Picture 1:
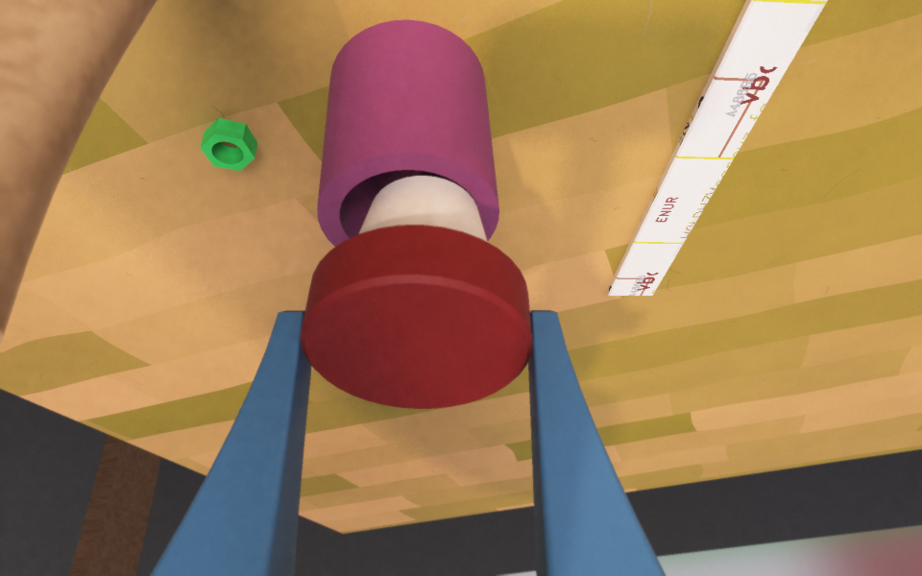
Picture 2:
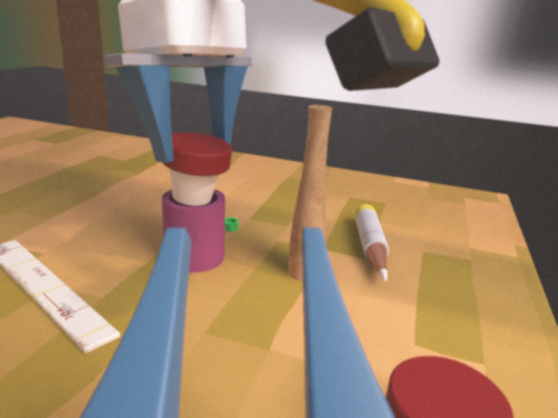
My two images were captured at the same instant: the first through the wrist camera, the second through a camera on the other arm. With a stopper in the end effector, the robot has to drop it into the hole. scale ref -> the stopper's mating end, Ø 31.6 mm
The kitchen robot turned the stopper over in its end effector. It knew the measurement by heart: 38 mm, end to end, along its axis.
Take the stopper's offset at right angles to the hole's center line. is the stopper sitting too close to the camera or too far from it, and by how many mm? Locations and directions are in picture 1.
too close to the camera, 2.3 mm
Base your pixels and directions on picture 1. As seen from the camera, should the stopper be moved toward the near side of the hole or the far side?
far
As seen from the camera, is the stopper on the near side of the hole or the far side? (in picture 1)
near
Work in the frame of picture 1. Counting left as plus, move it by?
3.5 mm
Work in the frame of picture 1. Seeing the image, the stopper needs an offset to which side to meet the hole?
The left
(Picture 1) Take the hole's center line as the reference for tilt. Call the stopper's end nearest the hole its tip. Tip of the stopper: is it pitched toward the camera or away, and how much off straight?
Away, 5.8°
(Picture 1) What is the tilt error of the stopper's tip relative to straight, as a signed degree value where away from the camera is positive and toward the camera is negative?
+5.8°
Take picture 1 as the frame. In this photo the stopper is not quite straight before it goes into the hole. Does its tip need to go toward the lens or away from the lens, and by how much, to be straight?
Toward the lens, 5.8°
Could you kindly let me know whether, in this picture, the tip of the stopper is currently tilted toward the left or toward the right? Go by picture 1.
The tip is tilted toward the right.
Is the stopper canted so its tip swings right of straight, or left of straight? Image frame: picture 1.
Right
